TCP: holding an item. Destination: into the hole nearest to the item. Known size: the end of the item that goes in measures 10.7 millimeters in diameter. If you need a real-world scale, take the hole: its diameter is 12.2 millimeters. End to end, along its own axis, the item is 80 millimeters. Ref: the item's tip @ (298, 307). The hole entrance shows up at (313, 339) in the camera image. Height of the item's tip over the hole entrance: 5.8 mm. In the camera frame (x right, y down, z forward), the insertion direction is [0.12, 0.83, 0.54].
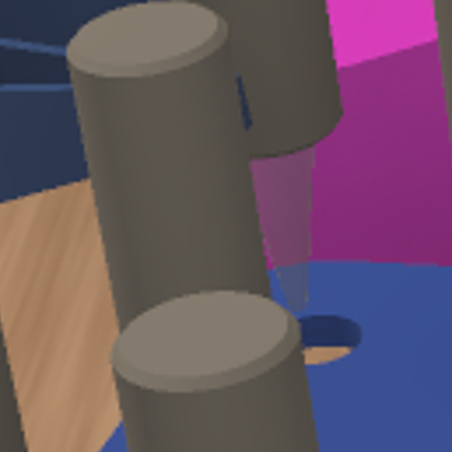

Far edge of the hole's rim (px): (309, 316)
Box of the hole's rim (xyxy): [264, 315, 362, 364]
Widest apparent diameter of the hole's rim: 99 px
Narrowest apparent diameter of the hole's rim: 48 px
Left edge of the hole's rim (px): (264, 347)
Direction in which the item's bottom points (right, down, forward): [0.12, 0.83, 0.54]
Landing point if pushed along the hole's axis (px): (305, 348)
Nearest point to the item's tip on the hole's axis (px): (307, 298)
